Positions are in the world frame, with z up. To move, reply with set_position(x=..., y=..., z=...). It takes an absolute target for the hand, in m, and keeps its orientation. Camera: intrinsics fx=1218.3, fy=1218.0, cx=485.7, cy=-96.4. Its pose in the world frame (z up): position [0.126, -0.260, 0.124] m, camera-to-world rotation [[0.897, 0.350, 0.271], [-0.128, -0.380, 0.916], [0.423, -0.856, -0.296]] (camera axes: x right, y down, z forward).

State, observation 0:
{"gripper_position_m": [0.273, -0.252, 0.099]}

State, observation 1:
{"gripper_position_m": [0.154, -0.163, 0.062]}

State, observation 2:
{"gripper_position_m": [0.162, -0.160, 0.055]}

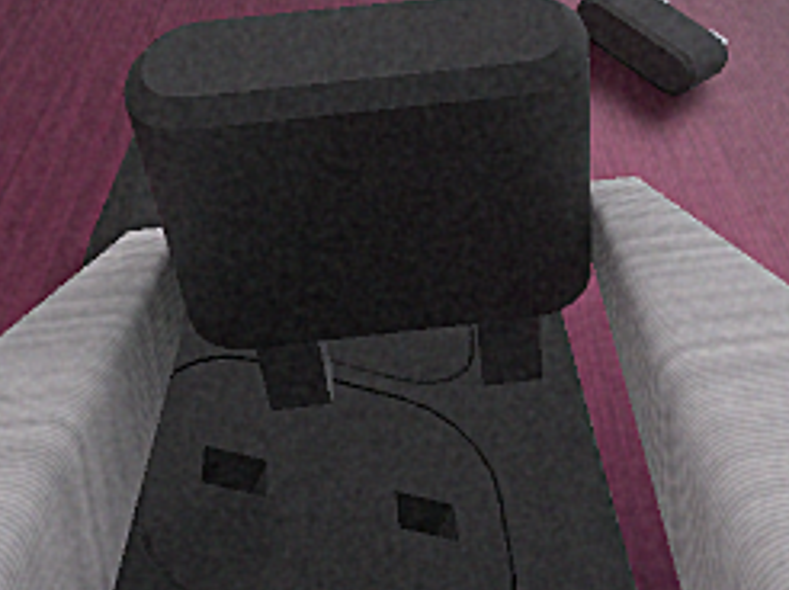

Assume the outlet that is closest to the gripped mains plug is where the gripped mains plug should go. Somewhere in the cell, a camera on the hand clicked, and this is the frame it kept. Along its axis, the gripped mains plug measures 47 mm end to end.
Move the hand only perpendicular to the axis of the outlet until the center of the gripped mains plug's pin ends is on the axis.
set_position(x=0.160, y=-0.162, z=0.055)
